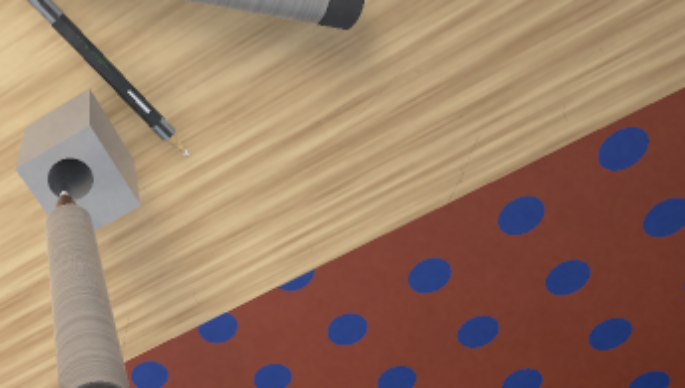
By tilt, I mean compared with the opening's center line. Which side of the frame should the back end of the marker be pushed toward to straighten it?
Left
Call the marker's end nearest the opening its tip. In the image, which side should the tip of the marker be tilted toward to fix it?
Right
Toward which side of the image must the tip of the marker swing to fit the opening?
Right
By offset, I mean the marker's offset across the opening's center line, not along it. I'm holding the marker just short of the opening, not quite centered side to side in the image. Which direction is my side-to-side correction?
Rightward.
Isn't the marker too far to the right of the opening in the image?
No
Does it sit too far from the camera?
Yes.
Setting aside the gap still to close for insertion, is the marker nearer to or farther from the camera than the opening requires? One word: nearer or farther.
farther
